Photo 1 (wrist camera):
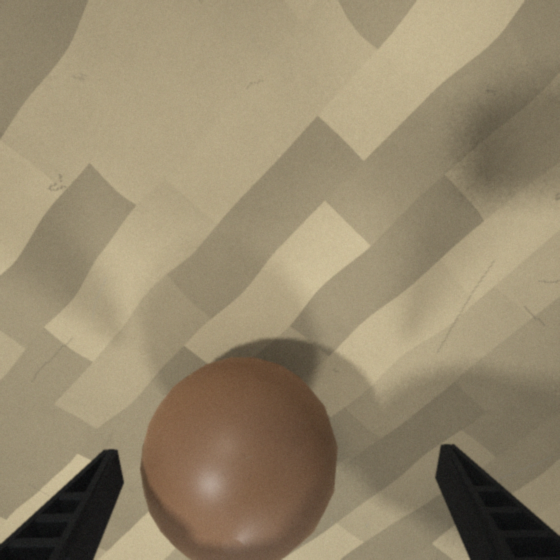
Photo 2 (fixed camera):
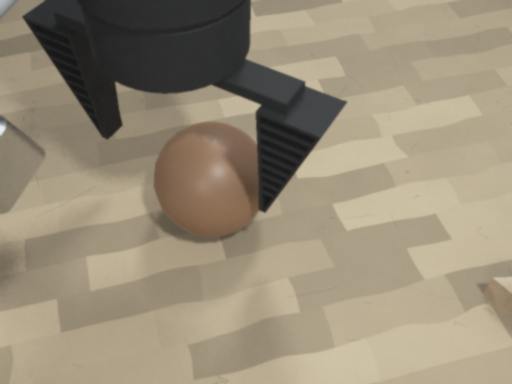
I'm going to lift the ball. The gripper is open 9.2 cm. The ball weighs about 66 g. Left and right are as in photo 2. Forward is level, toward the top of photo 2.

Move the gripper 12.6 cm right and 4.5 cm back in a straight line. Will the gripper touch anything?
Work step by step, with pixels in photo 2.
Path of the gripper's tip: [186, 165] to [449, 239]
Height above the table: 3.8 cm to 3.8 cm
After 3.1 cm, a finger hits the ball at [162, 152].
Answer: Yes
